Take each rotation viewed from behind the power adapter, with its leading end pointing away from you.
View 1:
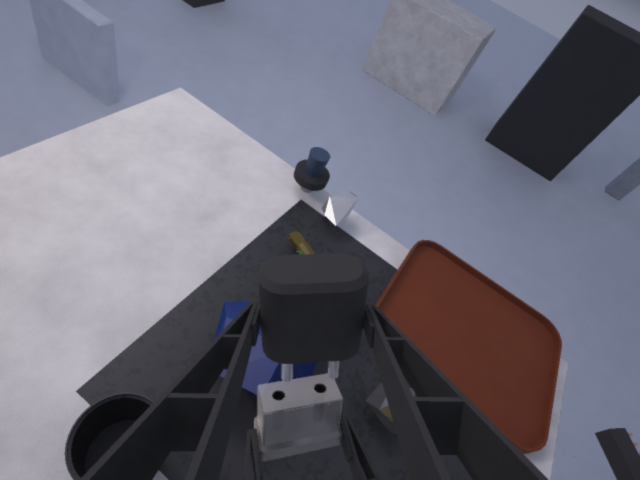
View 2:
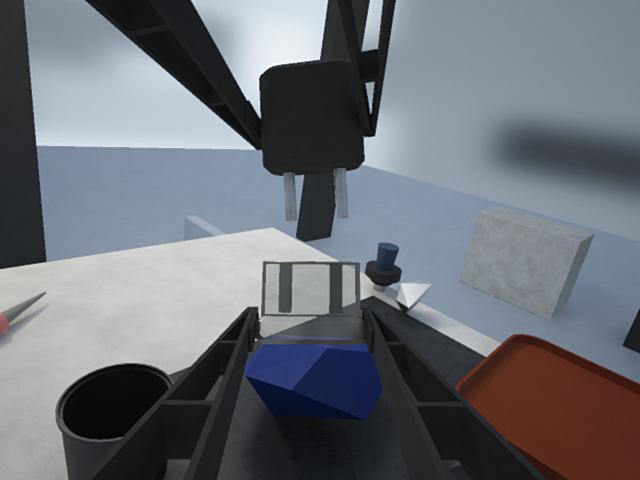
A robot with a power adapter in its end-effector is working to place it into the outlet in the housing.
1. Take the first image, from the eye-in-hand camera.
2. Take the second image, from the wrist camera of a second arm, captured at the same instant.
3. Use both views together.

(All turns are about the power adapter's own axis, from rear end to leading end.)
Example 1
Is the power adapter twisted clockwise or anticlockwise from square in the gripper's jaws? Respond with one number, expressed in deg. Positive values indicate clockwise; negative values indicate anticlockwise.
-5

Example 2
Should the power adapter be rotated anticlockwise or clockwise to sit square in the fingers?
clockwise
